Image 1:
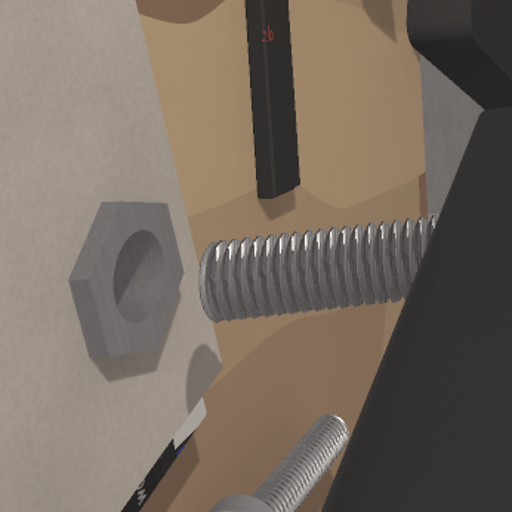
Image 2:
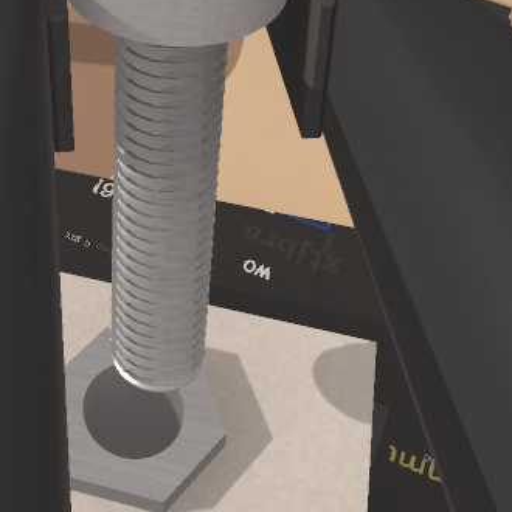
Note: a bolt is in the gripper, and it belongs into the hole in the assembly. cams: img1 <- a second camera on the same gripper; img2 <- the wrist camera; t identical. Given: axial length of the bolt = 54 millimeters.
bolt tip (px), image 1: (213, 281)
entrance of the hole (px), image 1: (139, 275)
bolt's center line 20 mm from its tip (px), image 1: (369, 263)
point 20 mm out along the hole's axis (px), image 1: (287, 273)
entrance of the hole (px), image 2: (133, 408)
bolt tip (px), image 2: (156, 354)
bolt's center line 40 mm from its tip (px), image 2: (171, 47)
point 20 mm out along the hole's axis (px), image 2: (134, 303)
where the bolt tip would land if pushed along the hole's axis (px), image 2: (155, 398)
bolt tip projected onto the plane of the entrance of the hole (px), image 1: (151, 282)
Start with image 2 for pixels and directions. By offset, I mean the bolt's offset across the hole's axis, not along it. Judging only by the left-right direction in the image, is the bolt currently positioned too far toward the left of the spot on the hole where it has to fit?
No
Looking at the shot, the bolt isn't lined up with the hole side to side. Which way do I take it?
Left
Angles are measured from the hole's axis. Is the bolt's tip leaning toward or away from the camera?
It's leaning toward the camera.
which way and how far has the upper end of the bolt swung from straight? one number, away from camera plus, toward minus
+8°
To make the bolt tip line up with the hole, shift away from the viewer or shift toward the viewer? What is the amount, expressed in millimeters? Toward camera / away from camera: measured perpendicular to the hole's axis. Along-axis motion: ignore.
toward, 1.4 mm
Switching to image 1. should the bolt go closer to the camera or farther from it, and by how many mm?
closer to the camera, 2.7 mm
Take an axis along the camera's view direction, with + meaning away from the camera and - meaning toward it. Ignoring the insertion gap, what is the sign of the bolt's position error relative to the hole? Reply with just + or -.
+
